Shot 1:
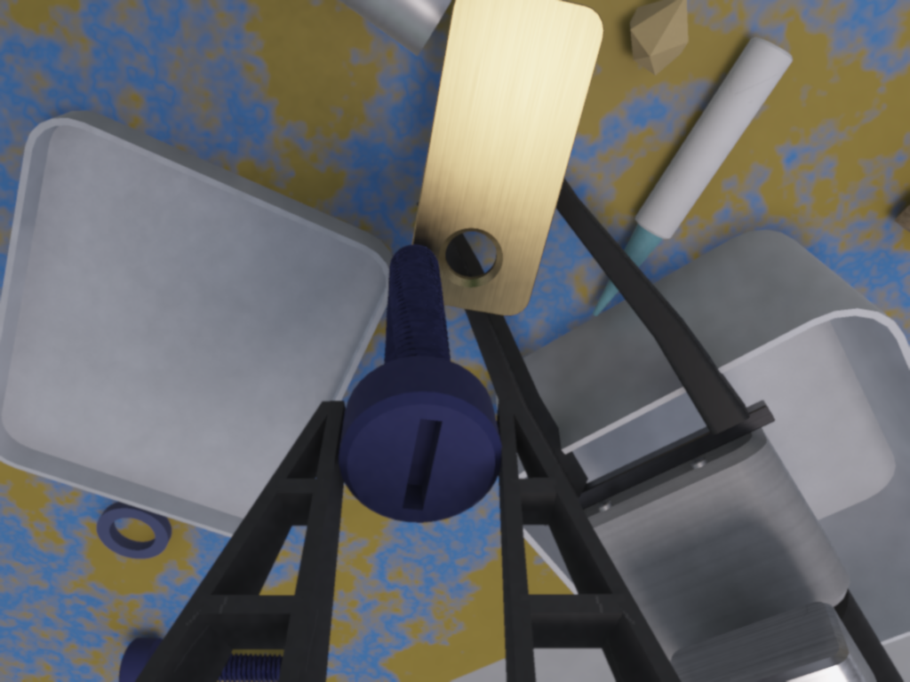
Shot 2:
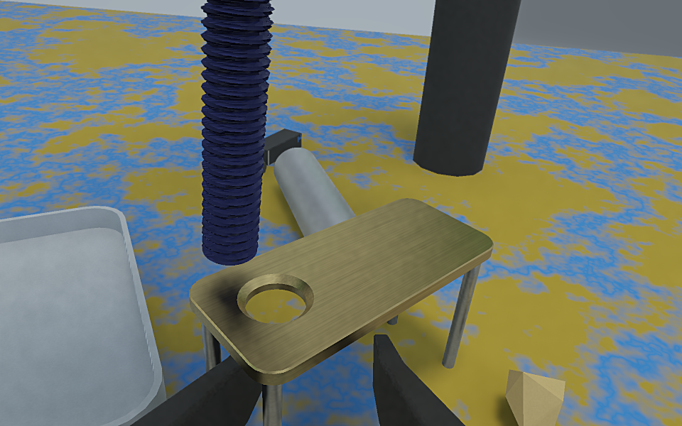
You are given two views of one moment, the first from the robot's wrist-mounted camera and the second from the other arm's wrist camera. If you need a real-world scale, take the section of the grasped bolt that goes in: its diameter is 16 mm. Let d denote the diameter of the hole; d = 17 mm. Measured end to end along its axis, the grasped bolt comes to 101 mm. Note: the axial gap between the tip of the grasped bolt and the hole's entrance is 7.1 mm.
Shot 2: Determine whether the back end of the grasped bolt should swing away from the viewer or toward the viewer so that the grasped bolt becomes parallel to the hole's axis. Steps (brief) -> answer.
Tip at (230, 250)
50 mm back along its center line: (235, 77)
If it were straight, that would be at (220, 74)
The difference has a component of 1.6 px toward the viewer
At about 1.11 px/mm, that's 1.6 / 1.11 = 1.4 mm
Its back end leans asin(1.4 / 50) = 2° that way, so its tip points away from the viewer
Answer: Away
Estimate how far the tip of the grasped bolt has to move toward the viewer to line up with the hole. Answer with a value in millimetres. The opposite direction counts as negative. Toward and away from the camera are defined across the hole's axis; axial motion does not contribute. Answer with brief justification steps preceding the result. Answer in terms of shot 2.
Shot 2: tip at (230, 250), hole at (276, 297)
Shot 1: tip at (414, 266), hole at (470, 258)
Let g be the gap along the axis, d the offset away from shot 2's camera, and s the offset to the right in shot 2
s ≈ -12.3 mm
In shot 2 it looks 13.5 mm out along the axis: 0.77 g + 0.64 d + 0.04 s = 13.5
In shot 1 it looks 1.7 mm out along the axis: 0.38 g - 0.67 d - 0.64 s = 1.7
Solving: g = 7.1 mm, d = 13.3 mm
Answer: +13.3
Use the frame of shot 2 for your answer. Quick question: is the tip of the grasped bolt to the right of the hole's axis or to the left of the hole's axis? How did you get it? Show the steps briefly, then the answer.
Tip at (230, 250), hole at (276, 297)
Gap along the axis ≈ 7.1 mm
Pushed straight in, it lands at (231, 270)
Its miss has a component of 44.0 px to the left
Scale that way ≈ 3.57 px/mm
Offset = 44.0 / 3.57 = 12.3 mm
Answer: Left
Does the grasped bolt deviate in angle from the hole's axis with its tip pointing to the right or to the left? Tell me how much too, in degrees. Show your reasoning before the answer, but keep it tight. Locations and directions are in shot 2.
Tip at (230, 250)
50 mm back along its center line: (235, 77)
If it were straight, that would be at (220, 74)
The difference has a component of 15.4 px to the right
At about 4.37 px/mm, that's 15.4 / 4.37 = 3.5 mm
Its back end leans asin(3.5 / 50) = 4° that way, so its tip points to the left
Answer: Left, 4°
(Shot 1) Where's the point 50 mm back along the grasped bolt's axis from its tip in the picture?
(416, 339)
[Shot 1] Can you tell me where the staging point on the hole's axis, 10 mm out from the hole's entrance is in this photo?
(471, 270)
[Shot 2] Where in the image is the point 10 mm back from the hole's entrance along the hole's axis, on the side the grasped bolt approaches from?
(276, 267)
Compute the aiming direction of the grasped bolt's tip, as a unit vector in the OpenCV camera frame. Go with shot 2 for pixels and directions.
[-0.14, 0.85, 0.51]
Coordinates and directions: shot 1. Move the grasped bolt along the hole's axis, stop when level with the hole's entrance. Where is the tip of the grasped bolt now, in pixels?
(415, 258)
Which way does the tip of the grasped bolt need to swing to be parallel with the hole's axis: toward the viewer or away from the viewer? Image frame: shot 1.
Toward
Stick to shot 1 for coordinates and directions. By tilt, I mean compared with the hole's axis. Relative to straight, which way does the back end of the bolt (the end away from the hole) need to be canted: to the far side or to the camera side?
Far side
